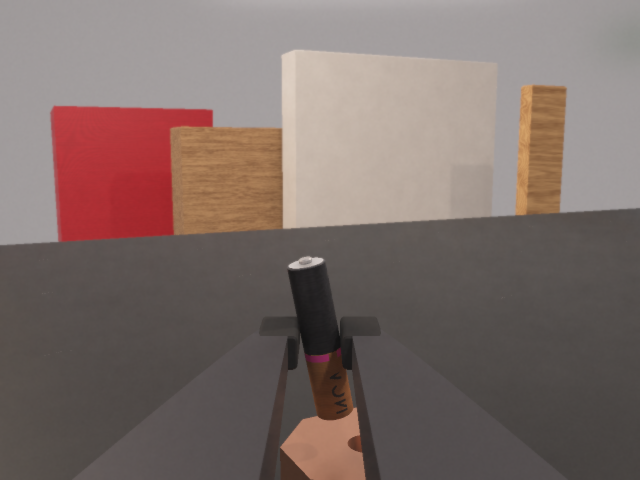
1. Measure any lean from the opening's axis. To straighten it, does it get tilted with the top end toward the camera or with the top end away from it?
Top away
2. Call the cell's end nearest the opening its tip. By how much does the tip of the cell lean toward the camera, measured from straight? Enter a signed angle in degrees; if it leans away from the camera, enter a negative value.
-4.1°
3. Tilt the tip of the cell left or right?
Left
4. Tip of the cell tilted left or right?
Right
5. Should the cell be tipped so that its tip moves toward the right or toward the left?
Its tip should move toward the left.
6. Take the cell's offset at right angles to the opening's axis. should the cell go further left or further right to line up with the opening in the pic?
further right
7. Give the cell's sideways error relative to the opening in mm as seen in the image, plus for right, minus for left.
-9.0 mm
